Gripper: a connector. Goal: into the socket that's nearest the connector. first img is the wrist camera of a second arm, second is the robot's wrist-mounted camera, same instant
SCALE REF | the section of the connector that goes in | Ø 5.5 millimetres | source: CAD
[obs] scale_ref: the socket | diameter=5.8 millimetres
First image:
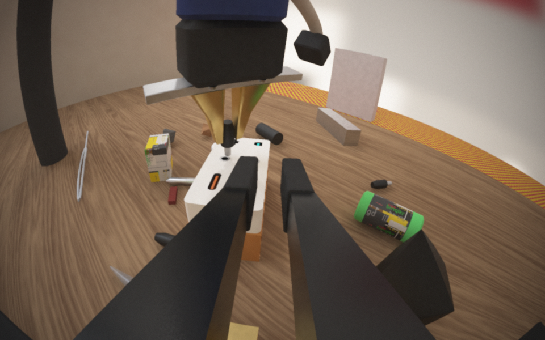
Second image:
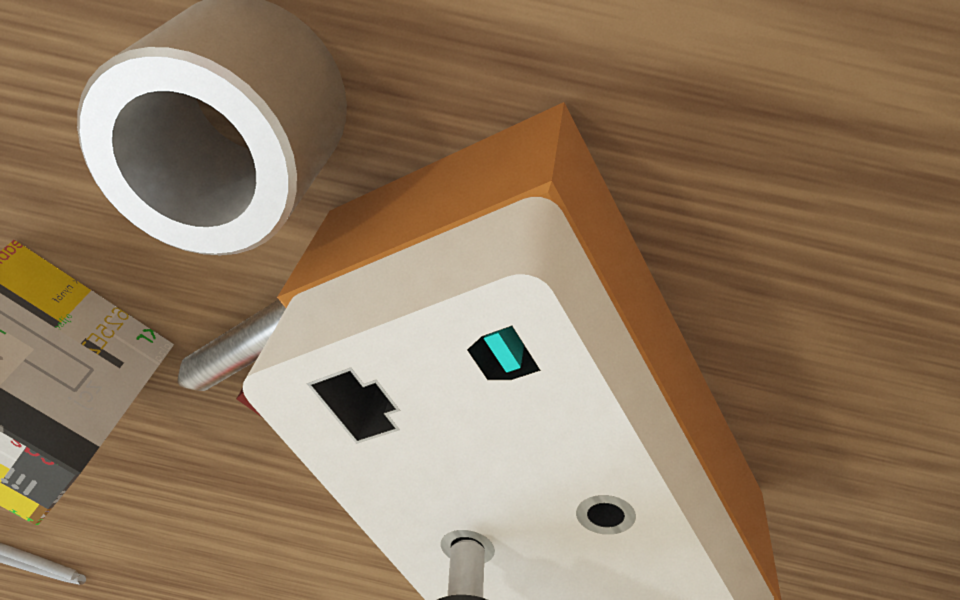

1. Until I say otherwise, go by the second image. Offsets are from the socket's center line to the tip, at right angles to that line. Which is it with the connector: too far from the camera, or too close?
Too close to the camera, 3 mm.
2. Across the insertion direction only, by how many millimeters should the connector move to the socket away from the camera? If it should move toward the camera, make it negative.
+3 mm
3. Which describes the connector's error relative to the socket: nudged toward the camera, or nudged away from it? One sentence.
It's nudged toward the camera.
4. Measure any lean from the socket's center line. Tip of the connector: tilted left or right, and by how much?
Left by 7.1°
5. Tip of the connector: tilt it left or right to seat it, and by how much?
Right by 7.1°
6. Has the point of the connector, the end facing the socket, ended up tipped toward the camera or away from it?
Toward the camera
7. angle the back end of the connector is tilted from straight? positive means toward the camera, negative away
-6.6°
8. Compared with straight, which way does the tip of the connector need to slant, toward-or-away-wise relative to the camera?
Away from the camera
